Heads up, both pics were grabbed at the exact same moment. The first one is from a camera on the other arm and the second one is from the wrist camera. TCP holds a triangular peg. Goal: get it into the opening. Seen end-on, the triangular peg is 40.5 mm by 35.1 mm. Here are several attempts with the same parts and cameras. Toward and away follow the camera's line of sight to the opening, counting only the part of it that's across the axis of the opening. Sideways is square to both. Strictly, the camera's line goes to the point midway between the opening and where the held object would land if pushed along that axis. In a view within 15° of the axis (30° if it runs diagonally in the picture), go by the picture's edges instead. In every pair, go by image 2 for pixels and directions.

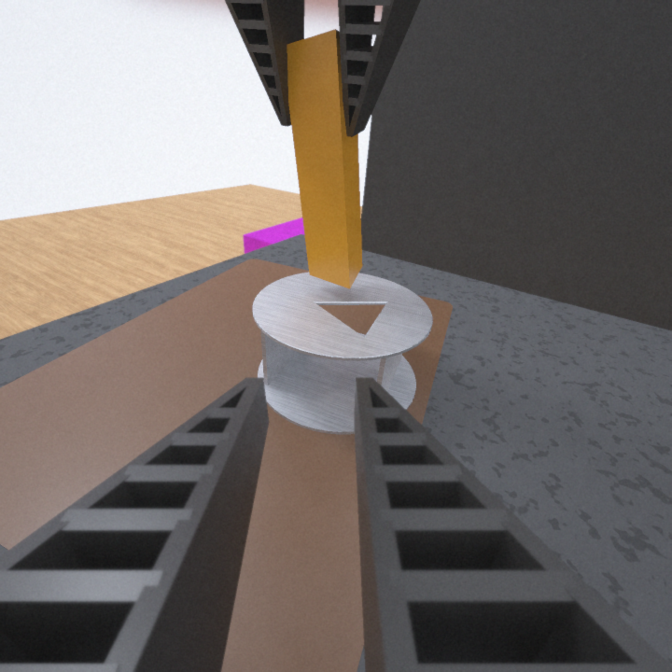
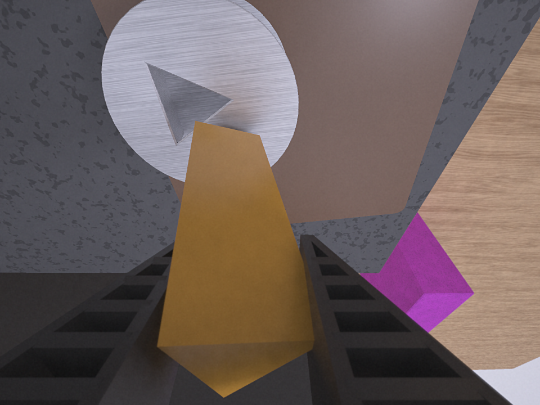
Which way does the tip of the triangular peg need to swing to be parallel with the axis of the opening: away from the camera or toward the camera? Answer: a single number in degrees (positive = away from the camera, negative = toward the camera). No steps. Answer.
-6.1

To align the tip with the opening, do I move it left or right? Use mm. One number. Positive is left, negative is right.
30.1

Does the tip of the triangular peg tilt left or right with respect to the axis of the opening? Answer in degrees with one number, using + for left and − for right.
5.0

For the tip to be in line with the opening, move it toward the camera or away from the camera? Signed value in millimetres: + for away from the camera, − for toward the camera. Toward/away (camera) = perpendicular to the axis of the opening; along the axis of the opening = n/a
-9.3

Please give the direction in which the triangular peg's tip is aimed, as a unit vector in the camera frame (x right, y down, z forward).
[-0.17, -0.61, 0.78]

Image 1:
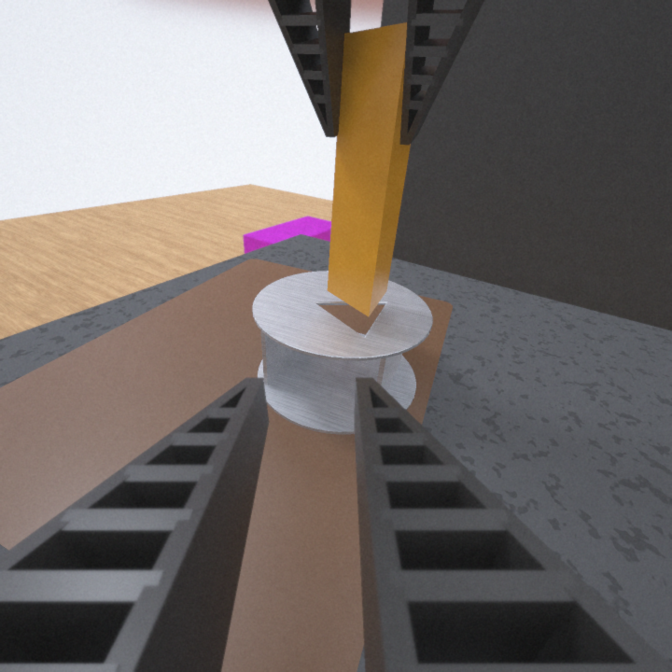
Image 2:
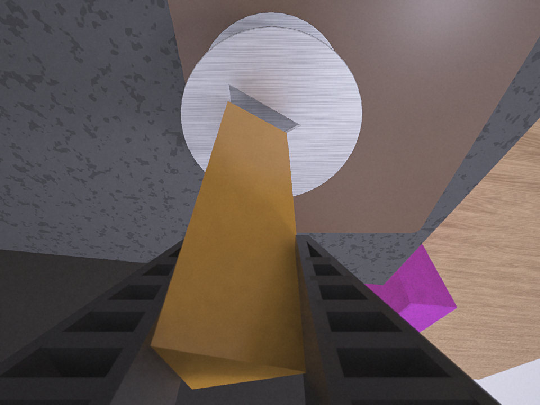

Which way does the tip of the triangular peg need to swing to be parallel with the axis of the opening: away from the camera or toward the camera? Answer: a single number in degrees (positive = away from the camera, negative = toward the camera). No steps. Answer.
0.4

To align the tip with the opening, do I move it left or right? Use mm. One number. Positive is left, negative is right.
-2.6

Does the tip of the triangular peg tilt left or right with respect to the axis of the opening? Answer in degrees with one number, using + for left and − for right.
0.0

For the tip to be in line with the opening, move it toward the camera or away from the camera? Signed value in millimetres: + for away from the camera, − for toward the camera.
-0.4

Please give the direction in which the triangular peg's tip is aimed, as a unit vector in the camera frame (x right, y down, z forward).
[0.00, -0.69, 0.73]

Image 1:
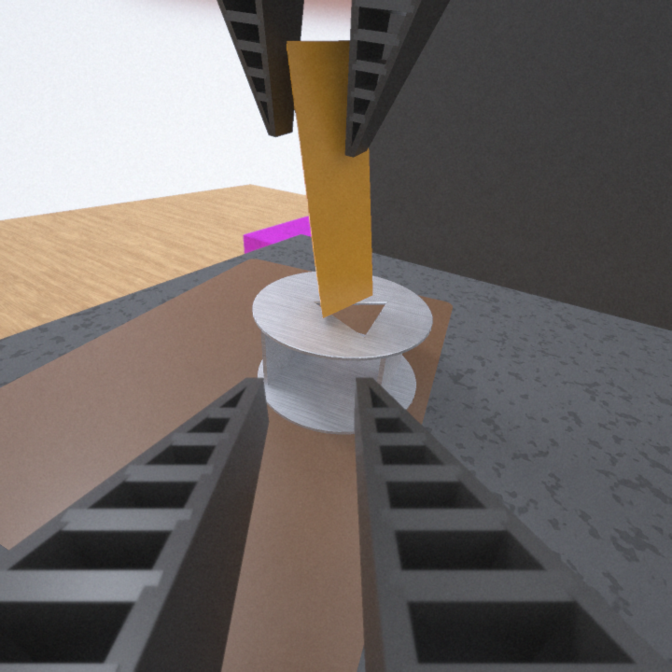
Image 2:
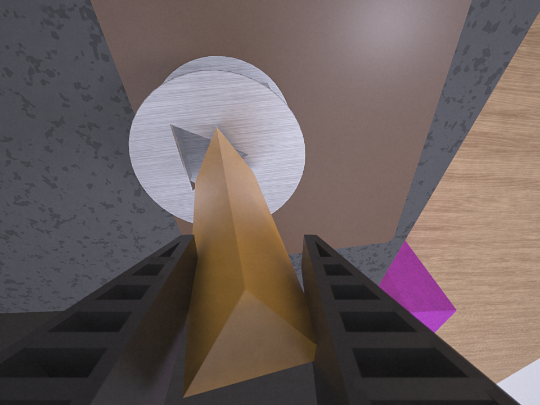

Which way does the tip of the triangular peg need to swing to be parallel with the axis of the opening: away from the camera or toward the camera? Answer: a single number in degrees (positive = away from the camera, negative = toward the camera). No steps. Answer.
-7.6

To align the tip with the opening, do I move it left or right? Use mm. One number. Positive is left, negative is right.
12.0

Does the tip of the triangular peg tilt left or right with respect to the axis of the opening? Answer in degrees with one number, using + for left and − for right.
4.9

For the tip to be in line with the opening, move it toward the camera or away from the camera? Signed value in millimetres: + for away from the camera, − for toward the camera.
4.3

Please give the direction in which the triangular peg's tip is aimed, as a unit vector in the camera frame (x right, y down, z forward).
[-0.22, -0.50, 0.84]

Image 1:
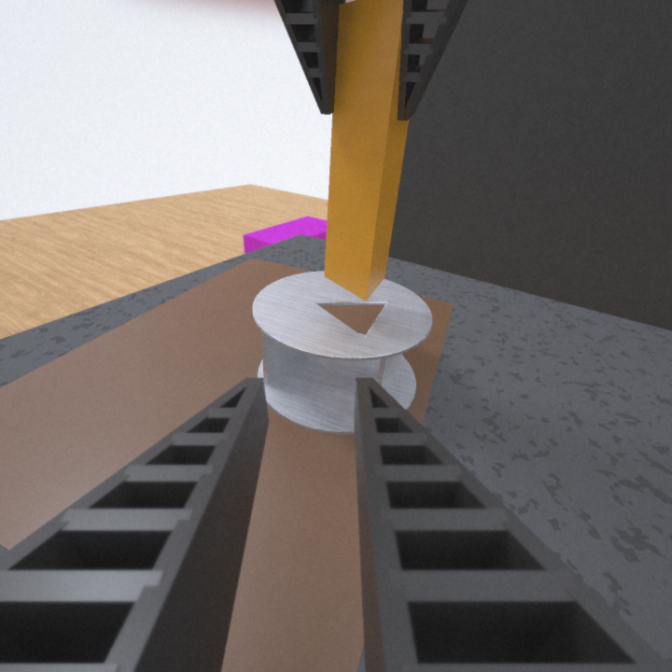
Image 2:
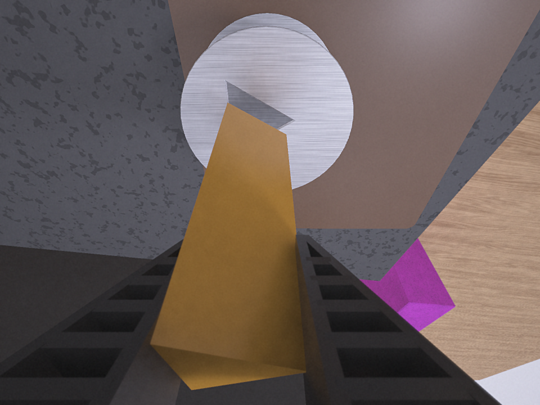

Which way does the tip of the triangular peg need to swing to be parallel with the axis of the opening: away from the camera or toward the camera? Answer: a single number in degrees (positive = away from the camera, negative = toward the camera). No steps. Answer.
0.0

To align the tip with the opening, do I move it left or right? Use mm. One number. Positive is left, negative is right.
0.0

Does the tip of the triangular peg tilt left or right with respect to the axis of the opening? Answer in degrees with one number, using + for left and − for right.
0.0

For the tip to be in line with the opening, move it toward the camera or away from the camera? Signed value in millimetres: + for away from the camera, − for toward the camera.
0.0

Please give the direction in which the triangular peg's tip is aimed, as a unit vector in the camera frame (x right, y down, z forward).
[0.00, -0.68, 0.74]

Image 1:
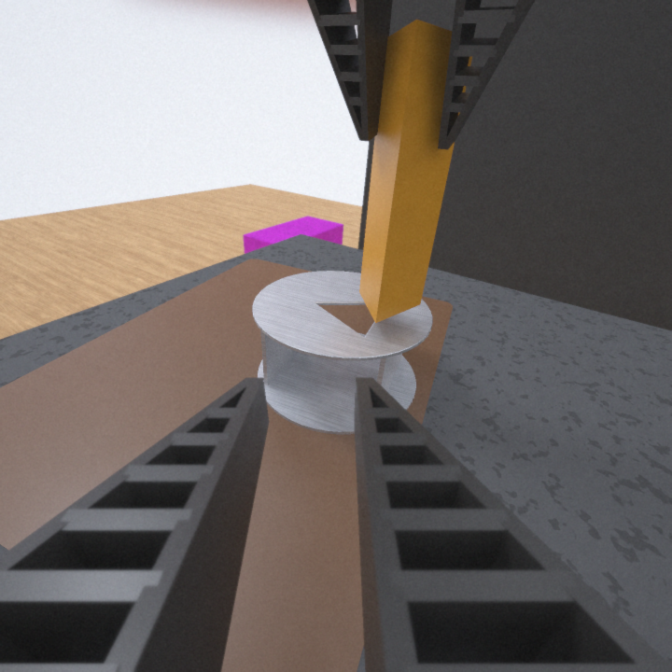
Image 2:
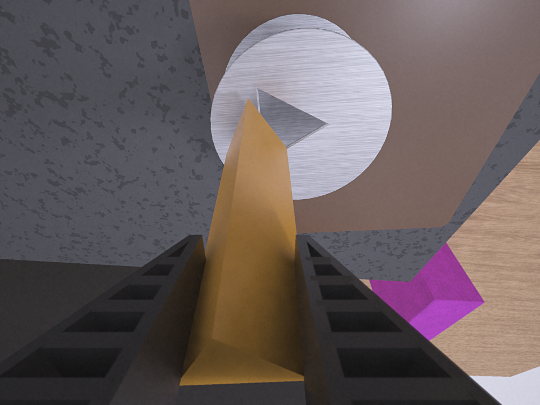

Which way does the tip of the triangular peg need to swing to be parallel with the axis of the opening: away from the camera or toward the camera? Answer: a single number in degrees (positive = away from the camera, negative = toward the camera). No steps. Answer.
-0.2

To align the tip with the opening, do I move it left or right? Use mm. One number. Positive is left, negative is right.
-19.0

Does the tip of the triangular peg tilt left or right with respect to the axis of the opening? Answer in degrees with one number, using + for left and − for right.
0.6

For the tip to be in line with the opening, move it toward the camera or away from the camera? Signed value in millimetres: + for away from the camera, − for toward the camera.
-0.2

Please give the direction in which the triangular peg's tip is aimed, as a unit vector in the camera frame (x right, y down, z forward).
[-0.01, -0.67, 0.74]

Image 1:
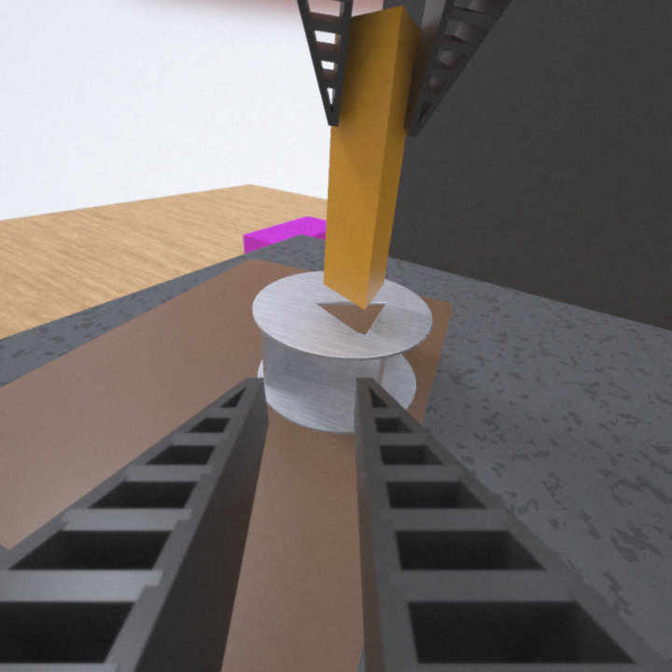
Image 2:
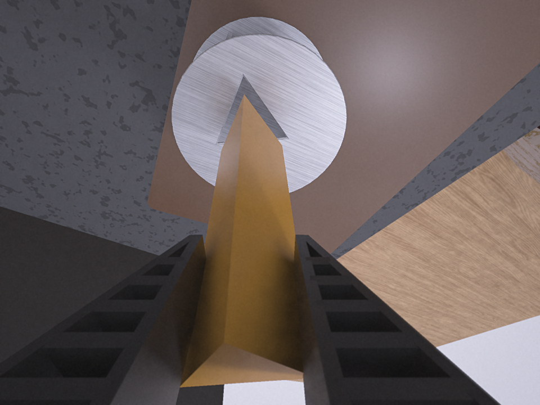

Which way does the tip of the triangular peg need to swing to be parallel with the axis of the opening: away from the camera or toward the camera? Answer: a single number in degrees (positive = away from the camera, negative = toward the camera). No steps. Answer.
0.0

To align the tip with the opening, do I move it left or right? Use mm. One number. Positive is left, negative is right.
0.3

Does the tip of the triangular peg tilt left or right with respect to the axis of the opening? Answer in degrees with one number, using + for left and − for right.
0.1

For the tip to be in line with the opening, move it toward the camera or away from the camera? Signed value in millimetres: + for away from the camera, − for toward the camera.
0.6

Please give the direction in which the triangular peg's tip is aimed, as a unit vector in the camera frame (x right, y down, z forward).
[-0.04, -0.69, 0.72]
